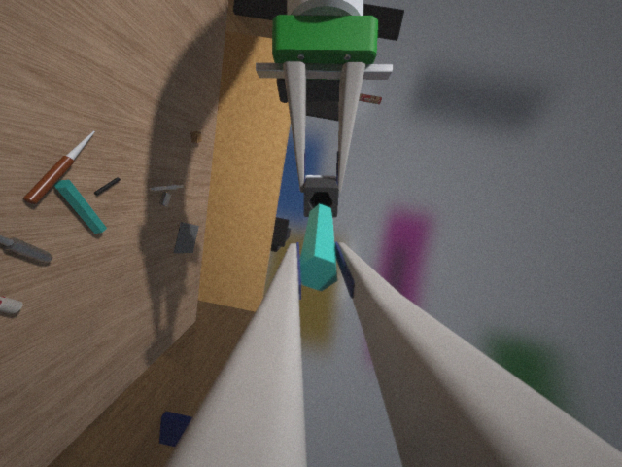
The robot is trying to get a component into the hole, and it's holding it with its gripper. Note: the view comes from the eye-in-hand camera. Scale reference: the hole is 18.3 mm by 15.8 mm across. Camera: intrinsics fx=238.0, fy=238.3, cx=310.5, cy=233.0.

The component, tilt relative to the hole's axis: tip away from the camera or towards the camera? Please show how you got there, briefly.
Tip at (321, 215)
50 mm back along its center line: (319, 250)
If it were straight, that would be at (323, 253)
The difference has a component of 3.7 px towards the camera
At about 1.94 px/mm, that's 3.7 / 1.94 = 1.9 mm
Its tail end leans asin(1.9 / 50) = 2° that way, so its tip points away from the camera
Final answer: Away
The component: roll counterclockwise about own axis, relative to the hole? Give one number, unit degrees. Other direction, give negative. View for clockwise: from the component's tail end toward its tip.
-19
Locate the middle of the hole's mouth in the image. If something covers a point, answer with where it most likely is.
(320, 202)
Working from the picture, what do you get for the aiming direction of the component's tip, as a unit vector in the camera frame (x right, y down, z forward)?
[0.06, -0.38, 0.92]
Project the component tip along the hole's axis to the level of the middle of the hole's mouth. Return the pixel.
(320, 202)
